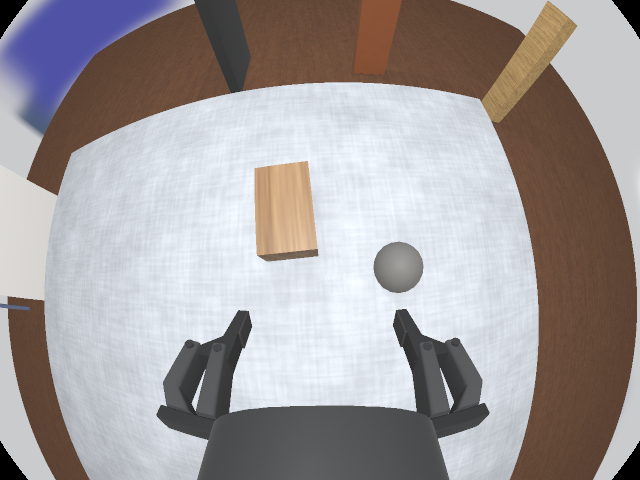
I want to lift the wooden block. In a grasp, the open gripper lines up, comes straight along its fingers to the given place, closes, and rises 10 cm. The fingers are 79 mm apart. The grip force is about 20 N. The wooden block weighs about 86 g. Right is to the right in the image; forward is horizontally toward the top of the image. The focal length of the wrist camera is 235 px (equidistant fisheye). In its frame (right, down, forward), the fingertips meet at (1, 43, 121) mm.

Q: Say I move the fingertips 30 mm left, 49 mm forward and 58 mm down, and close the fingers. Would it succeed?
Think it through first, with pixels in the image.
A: Open fingertips: (239, 250) and (333, 249)
Their height above the table: 32 mm
Way in: clear.
The fingers overlap it by 6 mm from their tips.
Width at the pads: 49 mm
Once gripped, the pads press on it head-on.
Weight: about 86 g
Center of mass: (286, 212)
The pads can hold that.
Answer: Yes

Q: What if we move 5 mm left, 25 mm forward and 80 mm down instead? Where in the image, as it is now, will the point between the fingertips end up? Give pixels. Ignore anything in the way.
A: (316, 281)

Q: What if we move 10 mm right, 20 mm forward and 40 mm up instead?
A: (349, 278)
